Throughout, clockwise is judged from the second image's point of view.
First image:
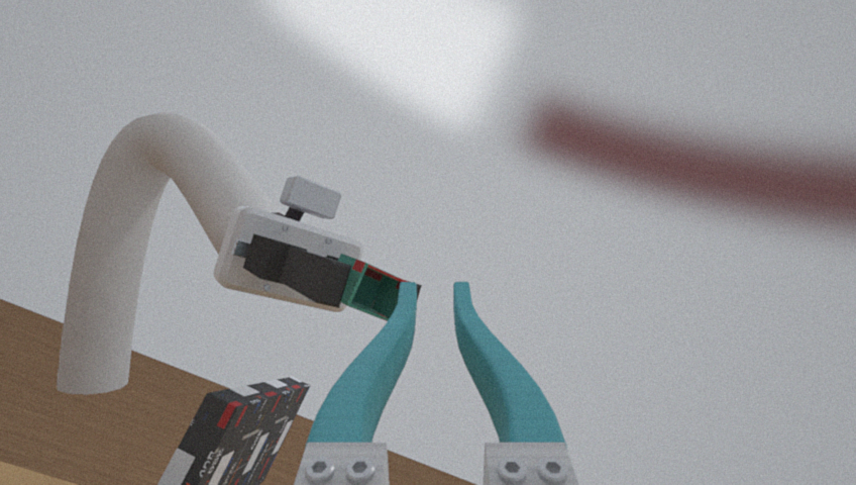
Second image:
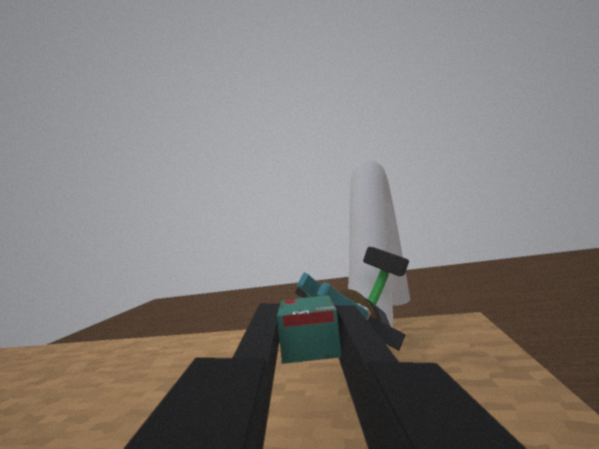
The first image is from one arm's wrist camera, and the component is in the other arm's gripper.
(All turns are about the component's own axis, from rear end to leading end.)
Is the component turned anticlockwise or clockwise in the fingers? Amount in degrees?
7.5° anticlockwise
